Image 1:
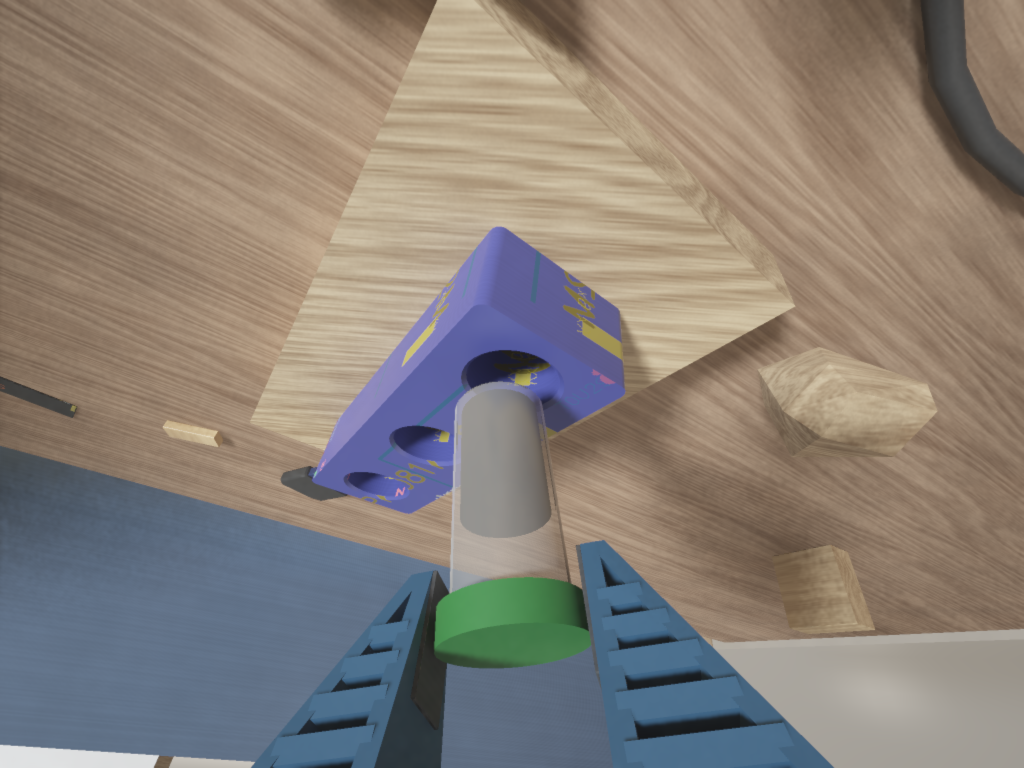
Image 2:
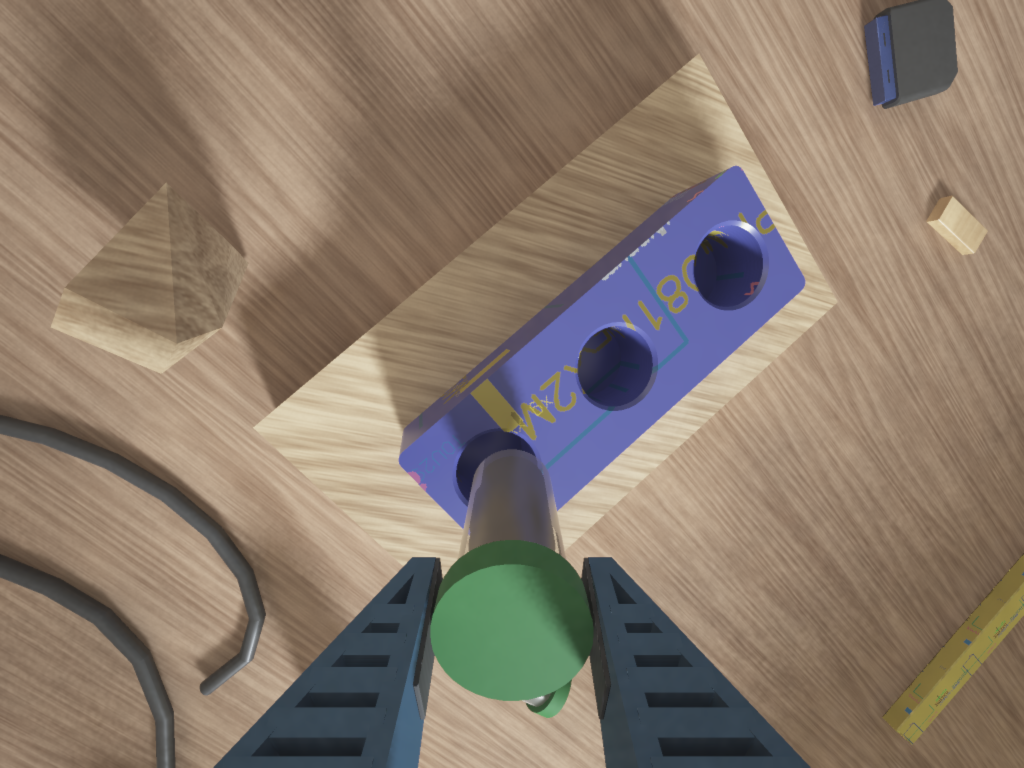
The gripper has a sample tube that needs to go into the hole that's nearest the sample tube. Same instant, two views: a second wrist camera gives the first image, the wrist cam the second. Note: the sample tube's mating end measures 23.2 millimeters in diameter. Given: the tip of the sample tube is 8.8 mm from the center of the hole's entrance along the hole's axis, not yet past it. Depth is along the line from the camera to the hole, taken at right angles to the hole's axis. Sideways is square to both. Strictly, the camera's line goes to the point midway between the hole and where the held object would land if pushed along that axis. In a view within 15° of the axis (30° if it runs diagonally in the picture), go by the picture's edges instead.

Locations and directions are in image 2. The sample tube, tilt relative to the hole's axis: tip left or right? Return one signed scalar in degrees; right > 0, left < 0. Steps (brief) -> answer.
Tip at (511, 484)
50 mm back along its center line: (511, 610)
If it were straight, that would be at (567, 586)
The difference has a component of 61.0 px left
At about 5.54 px/mm, that's 61.0 / 5.54 = 11.0 mm
Its tail end leans asin(11.0 / 50) = 13° that way, so its tip points right
Answer: 13

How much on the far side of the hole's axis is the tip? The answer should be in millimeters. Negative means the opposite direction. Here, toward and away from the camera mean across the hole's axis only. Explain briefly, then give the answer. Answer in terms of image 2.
Image 2: tip at (511, 484), hole at (498, 472)
Image 1: tip at (498, 410), hole at (512, 385)
Let g be the gap along the axis, d the offset away from image 2's camera, and s the offset to the right in image 2
s ≈ 2.0 mm
In image 2 it looks 5.0 mm out along the axis: 0.38 g + 0.92 d - 0.02 s = 5.0
In image 1 it looks 7.1 mm out along the axis: 0.8 g - 0.43 d + 0.43 s = 7.1
Solving: g = 8.8 mm, d = 1.8 mm
Answer: 1.8
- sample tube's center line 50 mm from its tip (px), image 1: (512, 613)
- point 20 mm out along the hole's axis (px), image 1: (503, 448)
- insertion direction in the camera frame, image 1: [0.11, -0.79, 0.61]
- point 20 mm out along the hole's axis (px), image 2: (511, 498)
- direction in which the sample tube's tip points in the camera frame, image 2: [0.00, -0.23, 0.97]
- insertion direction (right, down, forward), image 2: [-0.21, -0.15, 0.97]
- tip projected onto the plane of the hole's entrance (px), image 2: (506, 474)
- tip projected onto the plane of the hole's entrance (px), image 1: (502, 384)

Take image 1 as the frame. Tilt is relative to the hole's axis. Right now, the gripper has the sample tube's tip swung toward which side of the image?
Left

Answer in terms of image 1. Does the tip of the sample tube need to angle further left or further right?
Further right
